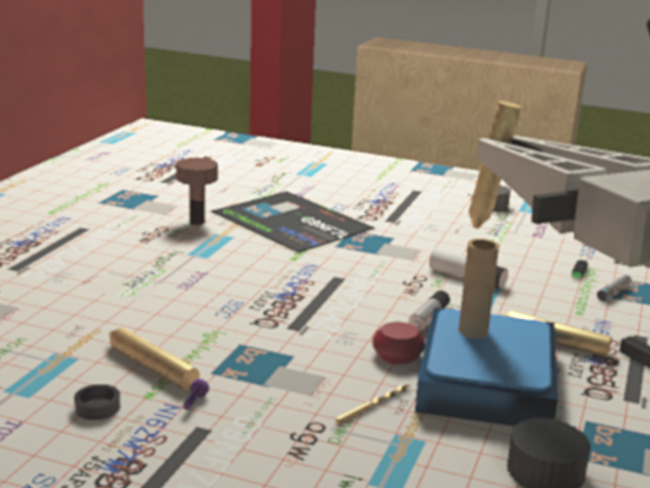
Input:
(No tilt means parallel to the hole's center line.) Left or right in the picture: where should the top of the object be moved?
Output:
Left
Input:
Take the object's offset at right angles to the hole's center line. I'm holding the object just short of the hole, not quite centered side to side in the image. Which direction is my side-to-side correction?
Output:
Rightward.
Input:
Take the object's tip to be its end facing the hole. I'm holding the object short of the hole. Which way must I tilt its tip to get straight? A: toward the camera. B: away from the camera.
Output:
B
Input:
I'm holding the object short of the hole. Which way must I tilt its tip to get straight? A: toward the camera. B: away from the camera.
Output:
B
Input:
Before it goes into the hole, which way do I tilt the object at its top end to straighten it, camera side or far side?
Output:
Camera side
